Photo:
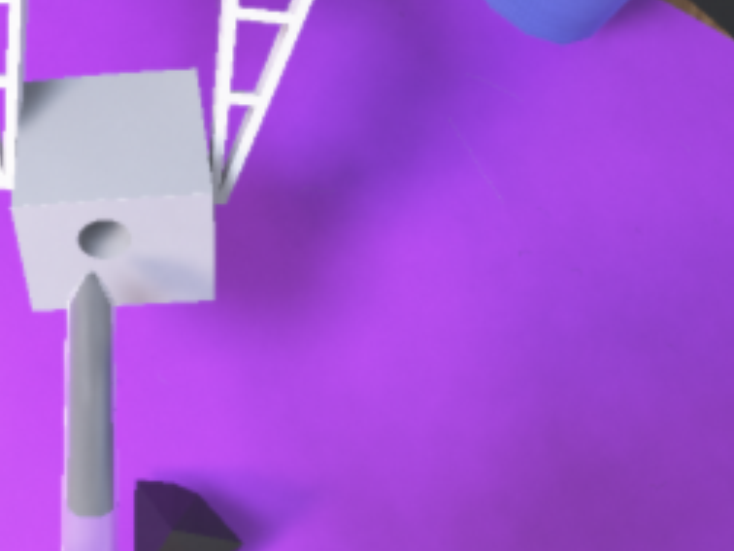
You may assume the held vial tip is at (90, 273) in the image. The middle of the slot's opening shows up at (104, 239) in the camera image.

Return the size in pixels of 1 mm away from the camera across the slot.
3.7
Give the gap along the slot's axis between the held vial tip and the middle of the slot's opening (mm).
9.6
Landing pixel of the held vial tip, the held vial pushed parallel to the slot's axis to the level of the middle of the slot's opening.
(91, 239)
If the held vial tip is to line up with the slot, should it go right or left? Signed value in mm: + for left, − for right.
-2.7
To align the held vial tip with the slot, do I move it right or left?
Right
